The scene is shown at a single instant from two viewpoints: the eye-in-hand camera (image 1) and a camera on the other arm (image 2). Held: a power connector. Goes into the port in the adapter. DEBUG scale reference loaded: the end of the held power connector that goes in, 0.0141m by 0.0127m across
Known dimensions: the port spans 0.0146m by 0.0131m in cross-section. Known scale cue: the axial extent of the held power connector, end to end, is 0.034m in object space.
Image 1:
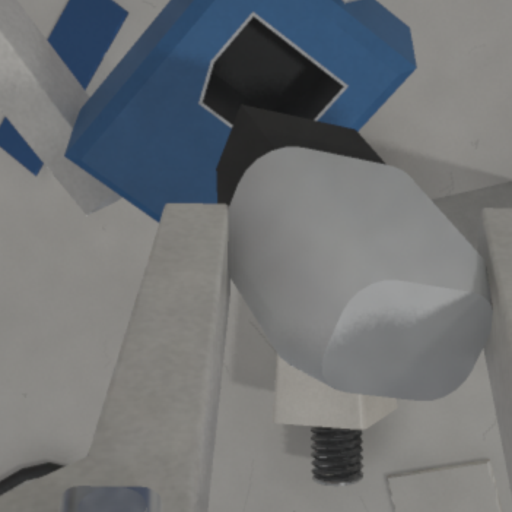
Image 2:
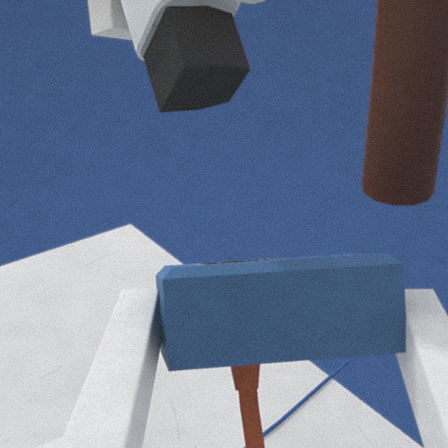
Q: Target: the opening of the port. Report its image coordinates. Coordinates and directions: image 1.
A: (266, 89)

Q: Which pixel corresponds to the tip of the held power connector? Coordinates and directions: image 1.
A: (277, 168)

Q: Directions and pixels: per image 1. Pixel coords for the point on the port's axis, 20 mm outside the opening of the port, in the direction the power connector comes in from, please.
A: (262, 158)

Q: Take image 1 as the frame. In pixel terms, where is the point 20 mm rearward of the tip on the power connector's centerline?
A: (349, 263)

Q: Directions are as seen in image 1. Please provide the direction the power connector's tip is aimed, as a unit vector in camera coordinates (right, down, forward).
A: [-0.37, -0.49, 0.78]

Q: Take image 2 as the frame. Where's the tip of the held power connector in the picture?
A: (206, 89)

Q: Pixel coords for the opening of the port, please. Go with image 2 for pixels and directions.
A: (238, 261)

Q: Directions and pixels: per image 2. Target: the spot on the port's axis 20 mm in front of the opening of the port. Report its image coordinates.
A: (231, 144)

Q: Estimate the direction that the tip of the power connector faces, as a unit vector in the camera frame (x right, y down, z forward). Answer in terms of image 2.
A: [0.28, 0.93, -0.24]

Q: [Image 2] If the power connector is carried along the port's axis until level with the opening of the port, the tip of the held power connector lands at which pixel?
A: (217, 263)

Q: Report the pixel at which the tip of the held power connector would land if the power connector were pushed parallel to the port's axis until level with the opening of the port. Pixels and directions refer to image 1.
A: (281, 65)

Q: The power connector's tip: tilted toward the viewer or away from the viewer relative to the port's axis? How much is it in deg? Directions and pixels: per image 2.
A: 18° toward

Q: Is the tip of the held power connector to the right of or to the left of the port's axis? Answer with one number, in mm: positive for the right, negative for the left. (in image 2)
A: -3.6

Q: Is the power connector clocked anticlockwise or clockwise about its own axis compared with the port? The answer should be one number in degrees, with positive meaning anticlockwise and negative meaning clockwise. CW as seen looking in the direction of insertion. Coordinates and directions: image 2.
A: 18

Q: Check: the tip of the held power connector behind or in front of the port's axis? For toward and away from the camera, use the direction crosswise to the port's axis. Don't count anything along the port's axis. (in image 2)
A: In front

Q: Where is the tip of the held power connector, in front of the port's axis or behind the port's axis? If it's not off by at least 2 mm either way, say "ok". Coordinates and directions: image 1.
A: In front

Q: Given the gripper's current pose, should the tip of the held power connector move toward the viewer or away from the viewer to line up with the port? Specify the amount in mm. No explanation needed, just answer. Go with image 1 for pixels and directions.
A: 3.3 mm away
